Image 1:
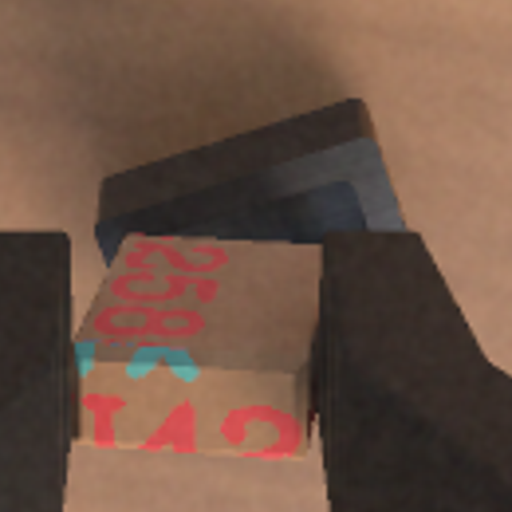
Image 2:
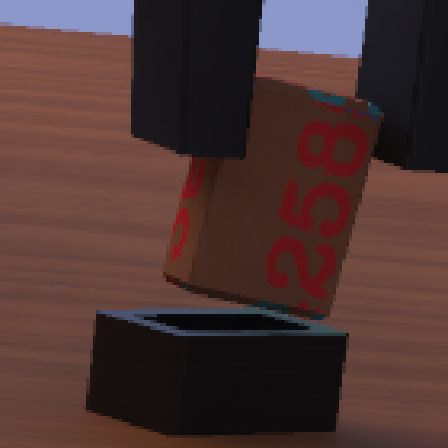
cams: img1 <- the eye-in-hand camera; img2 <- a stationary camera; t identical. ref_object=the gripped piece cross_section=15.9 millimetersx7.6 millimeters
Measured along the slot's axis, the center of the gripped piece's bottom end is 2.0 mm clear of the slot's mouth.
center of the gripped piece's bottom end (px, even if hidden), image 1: (229, 282)
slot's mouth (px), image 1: (260, 261)
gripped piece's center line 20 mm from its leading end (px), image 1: (190, 395)
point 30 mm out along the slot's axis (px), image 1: (275, 440)
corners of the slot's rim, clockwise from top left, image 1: (134, 244), (351, 176), (384, 279), (172, 345)
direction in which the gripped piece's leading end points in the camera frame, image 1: [0.15, -0.36, 0.92]
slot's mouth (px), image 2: (222, 321)
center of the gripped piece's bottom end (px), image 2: (243, 301)
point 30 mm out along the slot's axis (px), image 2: (259, 16)
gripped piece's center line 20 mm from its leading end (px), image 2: (295, 103)
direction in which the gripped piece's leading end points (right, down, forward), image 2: [-0.25, 0.94, 0.22]
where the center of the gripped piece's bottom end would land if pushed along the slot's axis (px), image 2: (241, 321)
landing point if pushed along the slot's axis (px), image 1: (229, 272)
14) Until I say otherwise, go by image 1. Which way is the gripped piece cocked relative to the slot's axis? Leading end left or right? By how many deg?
right, 9°
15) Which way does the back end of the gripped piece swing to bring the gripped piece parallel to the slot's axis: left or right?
right
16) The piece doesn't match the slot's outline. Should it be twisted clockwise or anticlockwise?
anticlockwise
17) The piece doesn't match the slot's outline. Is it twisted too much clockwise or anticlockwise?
clockwise
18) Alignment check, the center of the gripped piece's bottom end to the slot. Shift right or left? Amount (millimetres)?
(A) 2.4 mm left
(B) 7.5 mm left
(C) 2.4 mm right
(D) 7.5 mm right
C
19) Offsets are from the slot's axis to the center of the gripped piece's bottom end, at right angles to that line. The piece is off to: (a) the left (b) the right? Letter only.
a
